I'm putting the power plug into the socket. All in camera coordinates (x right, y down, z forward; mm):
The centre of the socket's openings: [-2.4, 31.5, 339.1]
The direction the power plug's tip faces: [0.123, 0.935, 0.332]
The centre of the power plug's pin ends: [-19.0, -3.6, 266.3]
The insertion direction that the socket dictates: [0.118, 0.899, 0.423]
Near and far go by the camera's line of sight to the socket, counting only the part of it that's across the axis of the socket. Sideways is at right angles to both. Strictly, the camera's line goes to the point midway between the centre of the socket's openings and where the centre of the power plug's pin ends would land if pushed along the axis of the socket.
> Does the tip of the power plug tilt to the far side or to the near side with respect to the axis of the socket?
Near side

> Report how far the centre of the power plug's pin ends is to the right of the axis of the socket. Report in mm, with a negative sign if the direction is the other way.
-14

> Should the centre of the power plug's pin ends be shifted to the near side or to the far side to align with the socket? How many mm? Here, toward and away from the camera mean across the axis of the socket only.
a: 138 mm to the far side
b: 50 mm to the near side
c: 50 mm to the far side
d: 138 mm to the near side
c
